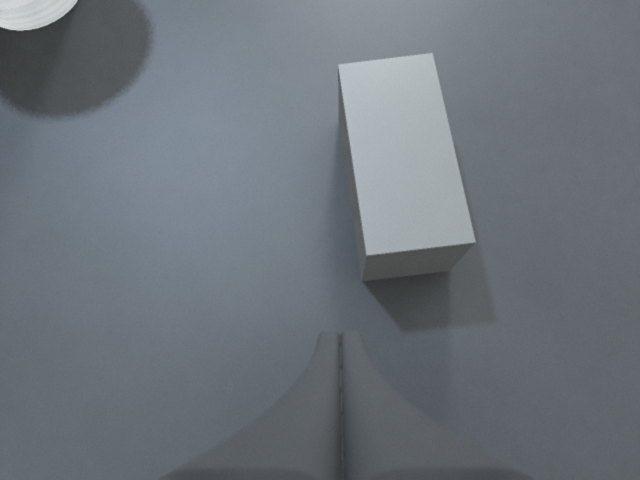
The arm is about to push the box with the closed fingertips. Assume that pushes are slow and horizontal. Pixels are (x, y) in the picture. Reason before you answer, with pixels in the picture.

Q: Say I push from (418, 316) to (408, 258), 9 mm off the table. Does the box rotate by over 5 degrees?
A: Center of mass: (395, 171)
The line of the push goes through the center of mass.
That leaves almost no lever to turn it.
Answer: No.
